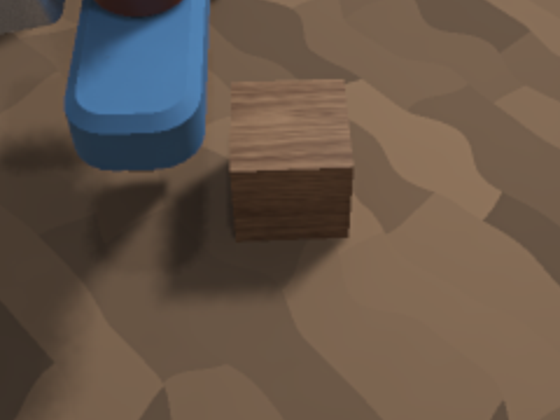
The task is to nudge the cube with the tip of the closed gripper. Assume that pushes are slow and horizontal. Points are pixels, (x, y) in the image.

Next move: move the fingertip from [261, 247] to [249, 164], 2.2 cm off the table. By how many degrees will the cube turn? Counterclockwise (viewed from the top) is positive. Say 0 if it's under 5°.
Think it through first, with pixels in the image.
In the image, it goes mostly up.
The center of mass is at [290, 160]. Projected to the push's height, it's at [290, 167].
The push's line passes left of the center of mass.
Pushing up, left of the center of mass, turns it clockwise.
Answer: -38
